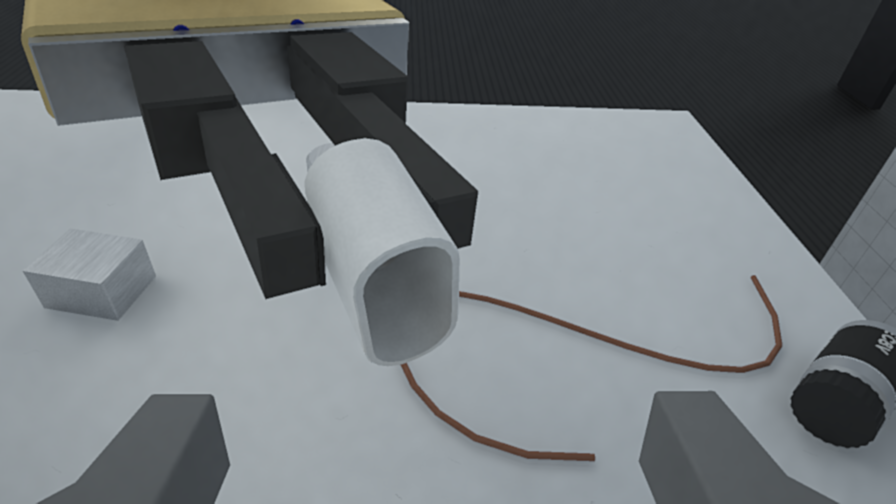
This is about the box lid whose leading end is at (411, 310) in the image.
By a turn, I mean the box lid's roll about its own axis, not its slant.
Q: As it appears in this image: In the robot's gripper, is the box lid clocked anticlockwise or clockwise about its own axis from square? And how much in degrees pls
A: 10 degrees anticlockwise
